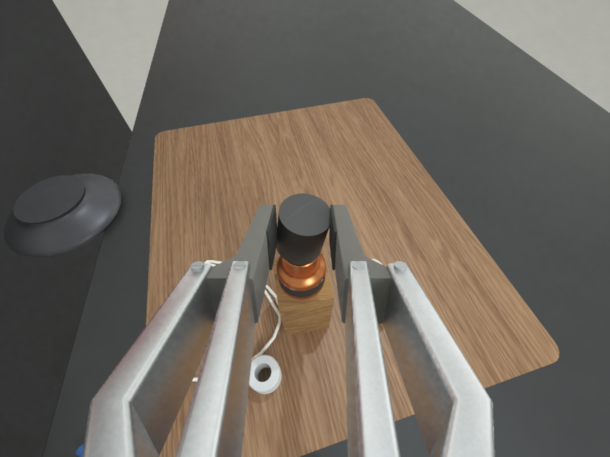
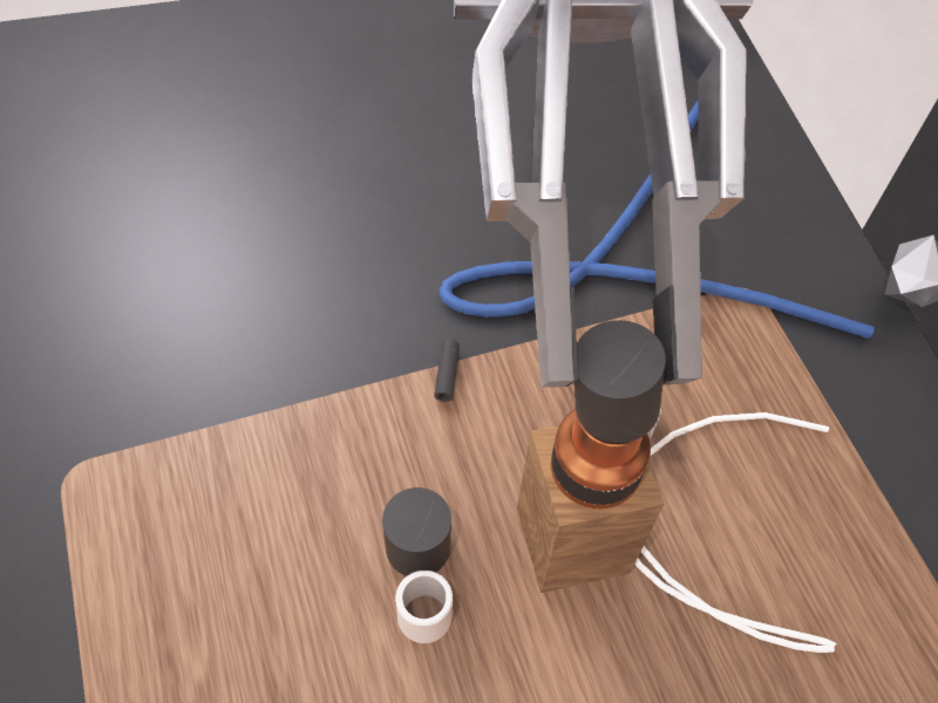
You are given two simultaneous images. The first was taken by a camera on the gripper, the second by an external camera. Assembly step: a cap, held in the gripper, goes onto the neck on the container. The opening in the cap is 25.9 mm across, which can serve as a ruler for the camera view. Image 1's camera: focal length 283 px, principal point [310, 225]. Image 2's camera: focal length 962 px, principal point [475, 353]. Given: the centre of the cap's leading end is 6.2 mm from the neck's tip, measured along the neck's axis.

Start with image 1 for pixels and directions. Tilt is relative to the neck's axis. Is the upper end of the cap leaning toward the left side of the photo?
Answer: No
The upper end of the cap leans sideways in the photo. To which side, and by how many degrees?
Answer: Right, 9°
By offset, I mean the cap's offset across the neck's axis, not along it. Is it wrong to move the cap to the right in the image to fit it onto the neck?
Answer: No
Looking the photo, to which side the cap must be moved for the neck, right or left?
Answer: Right
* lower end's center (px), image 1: [298, 244]
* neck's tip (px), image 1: [300, 249]
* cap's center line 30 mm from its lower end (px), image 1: [305, 214]
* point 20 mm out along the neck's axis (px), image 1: [299, 231]
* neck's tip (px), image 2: [612, 414]
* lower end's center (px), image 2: [617, 405]
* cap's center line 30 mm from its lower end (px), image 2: [618, 359]
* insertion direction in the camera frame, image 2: [-0.04, 0.54, 0.84]
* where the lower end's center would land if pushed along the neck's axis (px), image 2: [614, 414]
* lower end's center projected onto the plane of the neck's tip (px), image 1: [299, 249]
